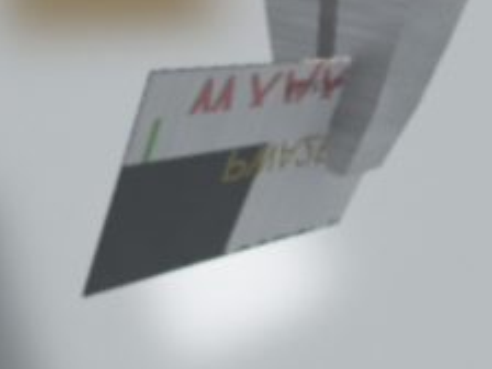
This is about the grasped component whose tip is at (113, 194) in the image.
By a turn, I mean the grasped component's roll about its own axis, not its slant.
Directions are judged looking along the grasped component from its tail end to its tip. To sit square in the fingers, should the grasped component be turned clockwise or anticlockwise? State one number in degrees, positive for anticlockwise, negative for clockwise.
-19

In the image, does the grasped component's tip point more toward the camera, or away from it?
Toward

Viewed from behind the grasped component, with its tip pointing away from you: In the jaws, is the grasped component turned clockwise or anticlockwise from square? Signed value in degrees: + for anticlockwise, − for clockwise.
19
